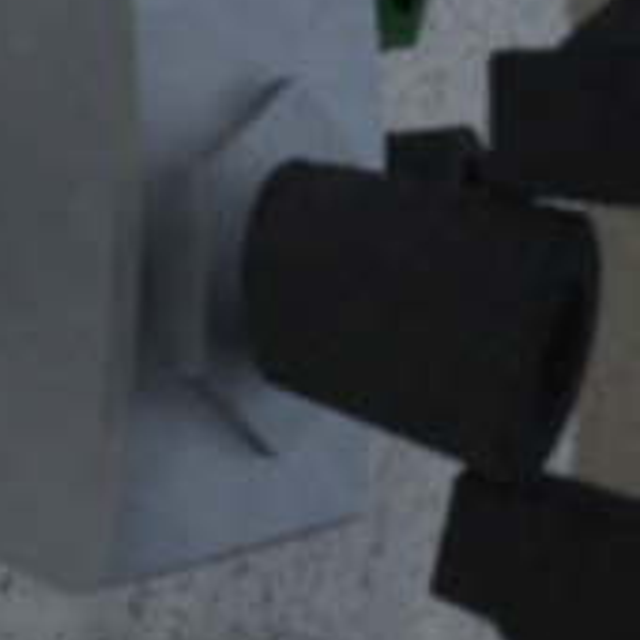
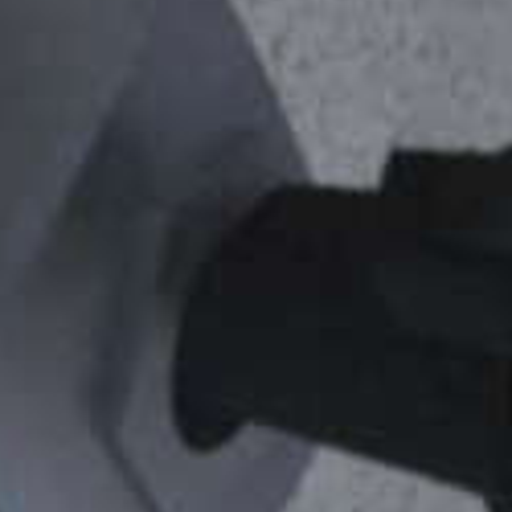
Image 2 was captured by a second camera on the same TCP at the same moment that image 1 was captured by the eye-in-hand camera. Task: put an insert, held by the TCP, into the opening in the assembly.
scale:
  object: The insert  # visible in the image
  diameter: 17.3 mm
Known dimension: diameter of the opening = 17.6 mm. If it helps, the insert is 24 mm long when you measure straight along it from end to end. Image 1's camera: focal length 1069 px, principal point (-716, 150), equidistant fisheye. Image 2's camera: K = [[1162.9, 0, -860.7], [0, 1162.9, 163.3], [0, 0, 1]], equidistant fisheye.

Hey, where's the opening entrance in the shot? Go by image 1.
(299, 269)
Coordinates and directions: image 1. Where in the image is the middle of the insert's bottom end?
(309, 277)
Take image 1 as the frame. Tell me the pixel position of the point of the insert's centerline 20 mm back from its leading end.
(519, 339)
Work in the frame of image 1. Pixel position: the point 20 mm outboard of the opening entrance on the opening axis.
(501, 272)
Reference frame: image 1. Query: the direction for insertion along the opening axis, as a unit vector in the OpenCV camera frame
[-0.03, 0.06, 1.00]
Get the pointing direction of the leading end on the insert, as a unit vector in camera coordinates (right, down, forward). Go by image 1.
[-0.05, -0.12, 0.99]
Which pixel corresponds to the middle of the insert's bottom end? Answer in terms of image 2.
(284, 305)
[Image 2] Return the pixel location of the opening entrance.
(233, 337)
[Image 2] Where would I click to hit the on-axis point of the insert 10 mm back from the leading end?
(384, 324)
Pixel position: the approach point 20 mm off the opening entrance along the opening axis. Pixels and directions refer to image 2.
(452, 406)
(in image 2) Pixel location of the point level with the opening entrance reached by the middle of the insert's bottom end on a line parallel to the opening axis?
(250, 296)
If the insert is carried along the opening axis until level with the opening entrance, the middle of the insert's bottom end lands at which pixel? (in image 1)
(277, 276)
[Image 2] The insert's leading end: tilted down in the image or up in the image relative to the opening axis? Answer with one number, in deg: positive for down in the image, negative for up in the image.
+3
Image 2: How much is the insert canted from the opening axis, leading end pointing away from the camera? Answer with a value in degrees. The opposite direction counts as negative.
+10
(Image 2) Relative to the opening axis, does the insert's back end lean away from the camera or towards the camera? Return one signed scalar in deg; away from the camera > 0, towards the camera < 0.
-10
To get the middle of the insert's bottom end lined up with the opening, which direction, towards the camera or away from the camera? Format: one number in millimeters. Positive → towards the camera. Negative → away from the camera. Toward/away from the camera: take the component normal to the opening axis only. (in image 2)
+1.0
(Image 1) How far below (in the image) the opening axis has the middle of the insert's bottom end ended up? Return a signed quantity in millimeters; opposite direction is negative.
+0.6
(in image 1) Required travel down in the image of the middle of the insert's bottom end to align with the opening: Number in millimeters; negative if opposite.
-0.6
